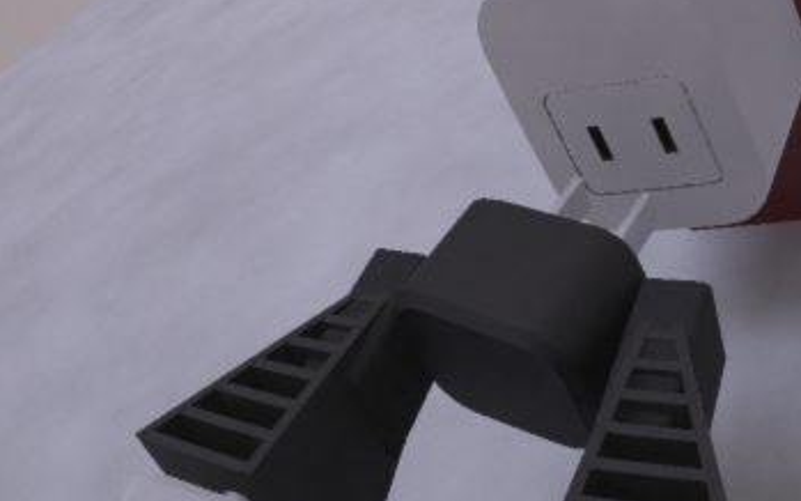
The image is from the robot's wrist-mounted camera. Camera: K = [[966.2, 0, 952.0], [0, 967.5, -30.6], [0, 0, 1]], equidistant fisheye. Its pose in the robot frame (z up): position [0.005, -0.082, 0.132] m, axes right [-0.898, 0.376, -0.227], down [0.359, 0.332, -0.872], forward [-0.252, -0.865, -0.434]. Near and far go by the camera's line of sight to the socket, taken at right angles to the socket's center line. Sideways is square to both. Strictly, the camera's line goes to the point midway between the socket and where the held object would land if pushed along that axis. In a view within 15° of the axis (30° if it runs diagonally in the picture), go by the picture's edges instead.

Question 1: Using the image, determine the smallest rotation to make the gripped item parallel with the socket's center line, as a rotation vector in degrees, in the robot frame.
[0, 0, 9]
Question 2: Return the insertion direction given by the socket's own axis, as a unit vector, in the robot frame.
[-0.45, -0.89, 0.00]
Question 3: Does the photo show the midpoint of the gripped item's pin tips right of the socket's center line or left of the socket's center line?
right
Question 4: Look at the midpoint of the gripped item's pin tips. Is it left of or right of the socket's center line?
right
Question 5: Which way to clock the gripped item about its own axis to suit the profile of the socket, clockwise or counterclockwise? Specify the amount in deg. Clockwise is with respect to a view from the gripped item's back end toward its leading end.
counterclockwise, 14°
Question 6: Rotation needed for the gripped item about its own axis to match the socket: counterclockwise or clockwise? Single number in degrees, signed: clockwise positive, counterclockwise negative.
-14
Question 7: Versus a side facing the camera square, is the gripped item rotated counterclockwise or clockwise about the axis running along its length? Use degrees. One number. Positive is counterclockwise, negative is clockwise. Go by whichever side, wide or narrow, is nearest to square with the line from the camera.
+36
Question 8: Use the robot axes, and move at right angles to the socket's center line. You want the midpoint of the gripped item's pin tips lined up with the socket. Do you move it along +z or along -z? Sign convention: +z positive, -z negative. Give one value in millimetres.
+3
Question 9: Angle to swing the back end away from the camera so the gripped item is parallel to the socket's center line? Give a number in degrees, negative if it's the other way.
-7
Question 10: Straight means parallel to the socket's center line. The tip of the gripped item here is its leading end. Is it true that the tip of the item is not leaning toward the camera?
No
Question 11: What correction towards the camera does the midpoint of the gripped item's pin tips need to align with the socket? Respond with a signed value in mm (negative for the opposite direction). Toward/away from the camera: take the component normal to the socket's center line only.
+2
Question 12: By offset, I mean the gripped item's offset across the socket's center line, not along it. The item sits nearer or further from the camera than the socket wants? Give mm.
Further, 2 mm.
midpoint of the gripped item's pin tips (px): (617, 197)
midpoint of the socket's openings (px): (631, 139)
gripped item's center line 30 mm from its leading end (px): (524, 333)
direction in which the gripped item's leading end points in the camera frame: [0.22, -0.49, 0.85]
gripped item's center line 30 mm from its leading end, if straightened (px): (549, 333)
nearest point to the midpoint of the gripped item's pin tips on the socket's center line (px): (609, 181)
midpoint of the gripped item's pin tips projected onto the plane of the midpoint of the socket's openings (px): (639, 155)
